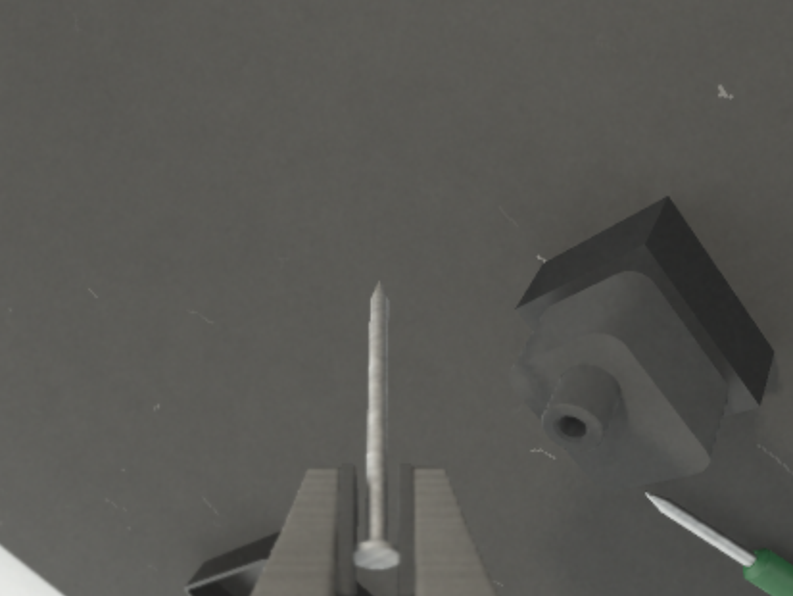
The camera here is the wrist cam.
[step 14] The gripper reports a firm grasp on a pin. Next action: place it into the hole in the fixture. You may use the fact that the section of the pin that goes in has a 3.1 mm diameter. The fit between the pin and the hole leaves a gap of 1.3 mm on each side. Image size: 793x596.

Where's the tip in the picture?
(379, 282)
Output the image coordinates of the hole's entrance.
(571, 429)
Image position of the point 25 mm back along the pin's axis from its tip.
(378, 394)
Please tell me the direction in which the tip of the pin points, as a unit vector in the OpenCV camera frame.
[0.00, -0.83, 0.56]
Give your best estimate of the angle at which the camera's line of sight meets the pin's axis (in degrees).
44
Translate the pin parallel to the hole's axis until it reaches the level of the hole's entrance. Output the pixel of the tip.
(397, 260)
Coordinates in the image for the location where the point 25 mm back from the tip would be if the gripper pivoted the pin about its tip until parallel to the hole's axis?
(306, 371)
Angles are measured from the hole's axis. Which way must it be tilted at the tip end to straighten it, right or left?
right
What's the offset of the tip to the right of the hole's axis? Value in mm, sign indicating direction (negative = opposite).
-44.6
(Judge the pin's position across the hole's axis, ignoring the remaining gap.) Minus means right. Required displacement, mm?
-44.6 mm
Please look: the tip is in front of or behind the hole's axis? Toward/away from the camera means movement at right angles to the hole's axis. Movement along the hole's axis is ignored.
In front
